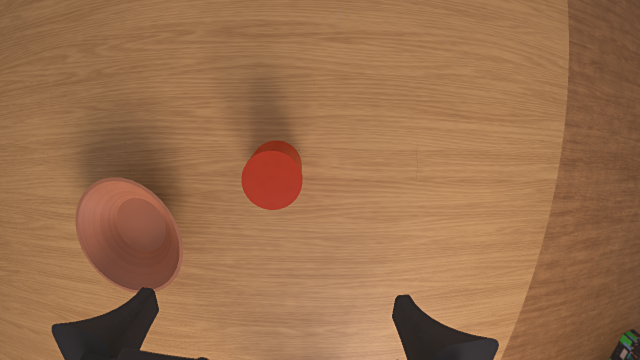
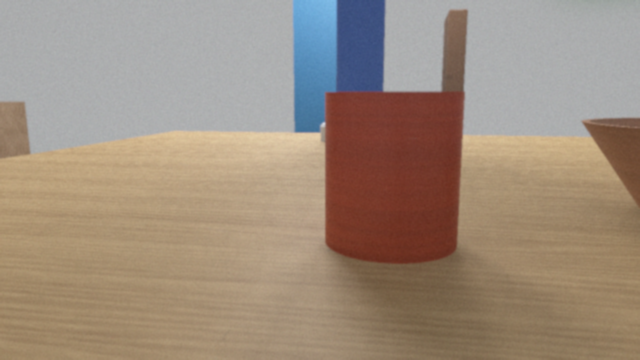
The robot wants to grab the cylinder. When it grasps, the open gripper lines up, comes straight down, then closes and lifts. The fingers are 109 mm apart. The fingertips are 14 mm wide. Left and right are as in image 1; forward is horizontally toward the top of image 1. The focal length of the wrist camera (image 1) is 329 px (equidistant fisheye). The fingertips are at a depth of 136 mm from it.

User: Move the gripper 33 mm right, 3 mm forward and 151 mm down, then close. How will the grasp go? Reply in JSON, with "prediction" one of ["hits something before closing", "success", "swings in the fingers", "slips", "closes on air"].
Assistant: {"prediction": "hits something before closing"}

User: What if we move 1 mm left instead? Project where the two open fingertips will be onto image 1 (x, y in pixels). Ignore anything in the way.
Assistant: (156, 300) and (392, 307)

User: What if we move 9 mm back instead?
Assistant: (161, 315) and (391, 321)

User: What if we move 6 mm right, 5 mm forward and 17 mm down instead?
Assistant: (178, 273) and (398, 278)

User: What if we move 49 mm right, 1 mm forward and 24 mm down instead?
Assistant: (263, 275) and (465, 270)

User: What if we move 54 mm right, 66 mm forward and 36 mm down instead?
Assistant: (269, 141) and (479, 150)

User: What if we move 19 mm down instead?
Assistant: (169, 279) and (384, 285)

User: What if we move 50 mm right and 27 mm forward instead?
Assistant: (256, 252) and (498, 247)
